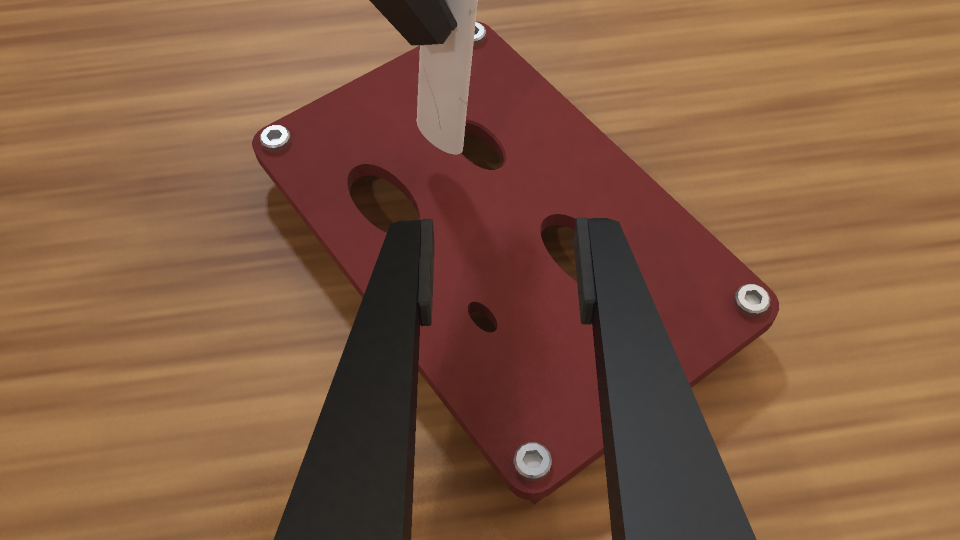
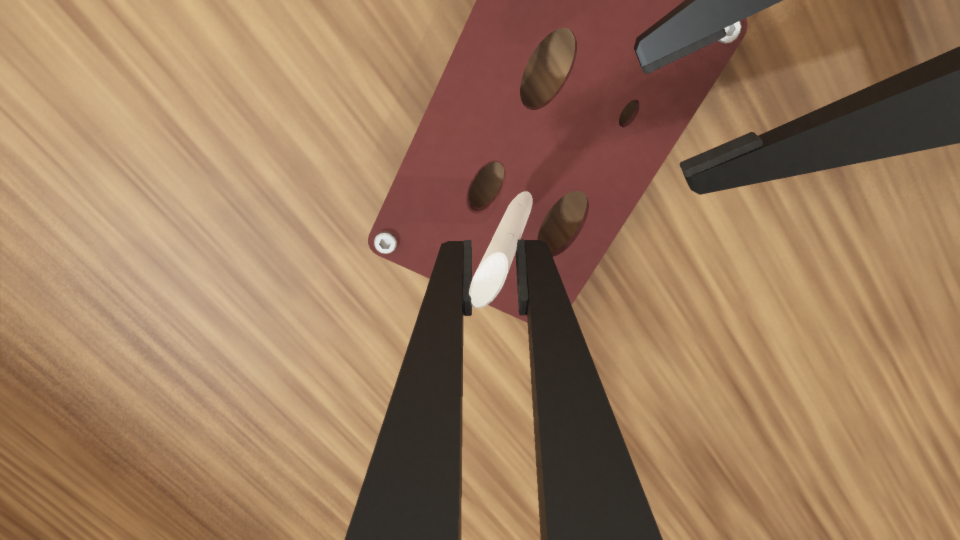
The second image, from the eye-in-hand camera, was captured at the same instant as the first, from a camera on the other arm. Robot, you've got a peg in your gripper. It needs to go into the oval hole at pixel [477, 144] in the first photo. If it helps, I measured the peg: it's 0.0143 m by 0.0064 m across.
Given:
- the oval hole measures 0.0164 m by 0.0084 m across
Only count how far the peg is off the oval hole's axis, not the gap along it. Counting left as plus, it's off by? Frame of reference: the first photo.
8.3 mm

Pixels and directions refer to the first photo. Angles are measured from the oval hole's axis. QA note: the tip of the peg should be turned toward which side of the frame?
Right

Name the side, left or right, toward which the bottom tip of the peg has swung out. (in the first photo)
left

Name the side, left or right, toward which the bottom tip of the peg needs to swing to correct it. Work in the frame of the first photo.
right

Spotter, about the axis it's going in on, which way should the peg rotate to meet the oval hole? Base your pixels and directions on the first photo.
Clockwise

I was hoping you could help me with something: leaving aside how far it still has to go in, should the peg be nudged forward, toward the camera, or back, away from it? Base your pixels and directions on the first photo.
back

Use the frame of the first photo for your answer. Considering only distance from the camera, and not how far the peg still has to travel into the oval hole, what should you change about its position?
Move it farther from the camera

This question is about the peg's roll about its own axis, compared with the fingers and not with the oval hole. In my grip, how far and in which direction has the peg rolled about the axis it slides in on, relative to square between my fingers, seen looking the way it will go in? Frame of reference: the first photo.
26° clockwise

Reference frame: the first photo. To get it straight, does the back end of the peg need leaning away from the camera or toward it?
Toward the camera

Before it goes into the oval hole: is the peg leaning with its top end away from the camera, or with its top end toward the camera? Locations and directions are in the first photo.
away
